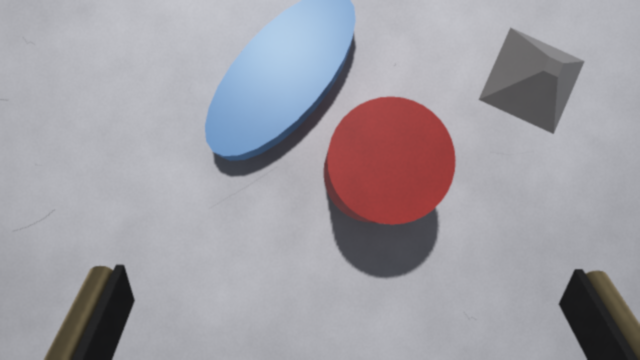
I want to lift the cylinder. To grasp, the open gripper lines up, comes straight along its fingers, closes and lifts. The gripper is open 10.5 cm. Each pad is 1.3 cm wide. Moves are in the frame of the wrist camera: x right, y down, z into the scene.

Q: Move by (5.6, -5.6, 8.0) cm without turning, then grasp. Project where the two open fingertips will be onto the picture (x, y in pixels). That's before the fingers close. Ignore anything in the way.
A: (345, 102) and (602, 106)

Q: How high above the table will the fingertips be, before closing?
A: 3.6 cm

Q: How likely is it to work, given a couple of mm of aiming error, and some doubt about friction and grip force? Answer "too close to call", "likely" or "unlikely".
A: unlikely
